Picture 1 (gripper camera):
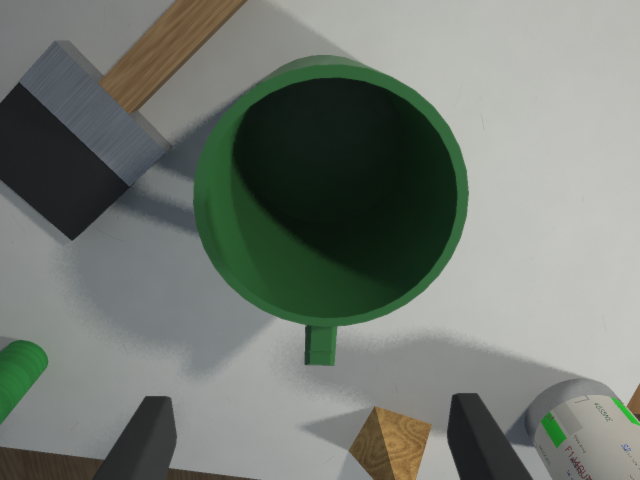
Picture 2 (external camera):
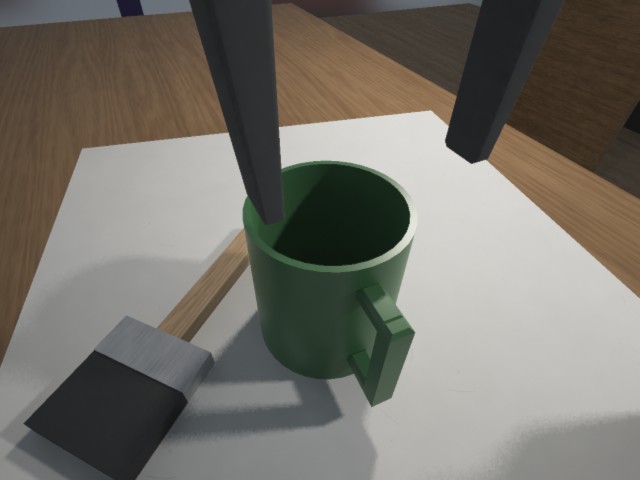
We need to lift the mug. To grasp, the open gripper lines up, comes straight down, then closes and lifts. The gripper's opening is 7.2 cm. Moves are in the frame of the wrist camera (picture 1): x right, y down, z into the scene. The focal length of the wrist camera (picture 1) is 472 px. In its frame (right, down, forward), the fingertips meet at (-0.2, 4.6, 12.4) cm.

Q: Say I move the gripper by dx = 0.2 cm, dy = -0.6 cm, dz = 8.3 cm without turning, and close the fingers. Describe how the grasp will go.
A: It's held firmly, and lifts cleanly.

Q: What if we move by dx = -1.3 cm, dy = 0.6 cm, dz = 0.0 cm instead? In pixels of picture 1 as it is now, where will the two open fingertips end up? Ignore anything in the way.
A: (123, 439) and (399, 436)
